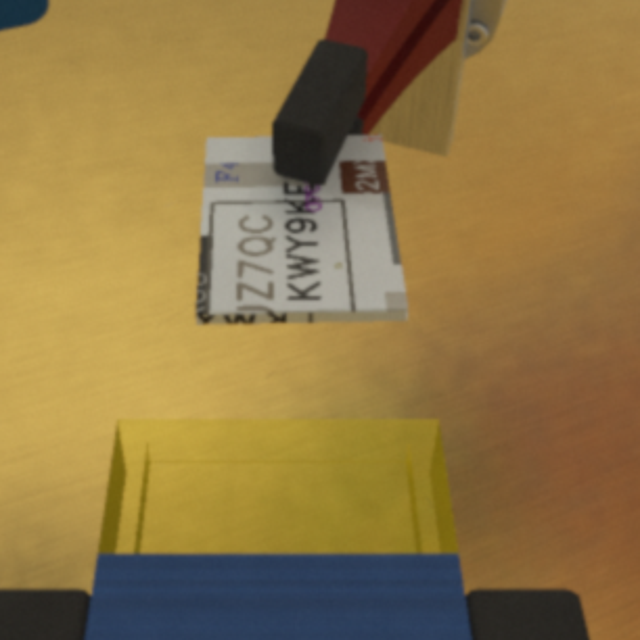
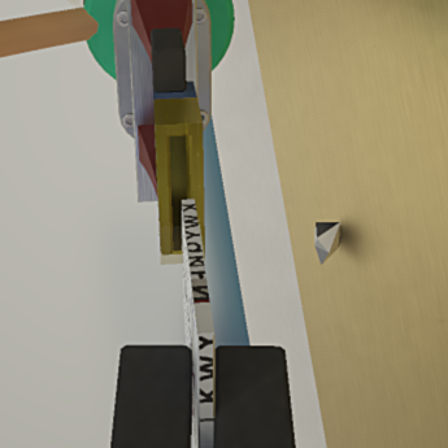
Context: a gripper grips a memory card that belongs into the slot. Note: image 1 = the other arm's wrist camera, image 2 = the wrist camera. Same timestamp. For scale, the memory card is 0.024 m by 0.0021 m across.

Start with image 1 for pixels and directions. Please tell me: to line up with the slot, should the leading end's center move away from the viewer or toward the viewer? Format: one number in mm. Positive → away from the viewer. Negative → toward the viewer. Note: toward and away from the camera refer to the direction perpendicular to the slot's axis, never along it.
-0.4
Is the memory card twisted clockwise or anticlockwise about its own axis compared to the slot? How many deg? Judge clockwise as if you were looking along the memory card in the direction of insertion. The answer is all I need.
0.6 degrees clockwise
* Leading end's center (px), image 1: x=301, y=317
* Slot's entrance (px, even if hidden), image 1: x=278, y=446
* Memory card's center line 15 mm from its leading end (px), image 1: x=297, y=226
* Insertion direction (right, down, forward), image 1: [0.00, 0.63, -0.78]
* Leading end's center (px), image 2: x=188, y=260
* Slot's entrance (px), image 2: x=181, y=196
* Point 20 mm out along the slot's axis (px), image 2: x=187, y=257
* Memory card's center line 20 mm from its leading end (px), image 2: x=198, y=344
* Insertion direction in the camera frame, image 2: [-0.07, -0.32, 0.94]
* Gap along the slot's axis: 17.1 mm
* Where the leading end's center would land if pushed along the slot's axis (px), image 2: x=183, y=208
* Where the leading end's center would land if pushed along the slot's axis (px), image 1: x=304, y=448
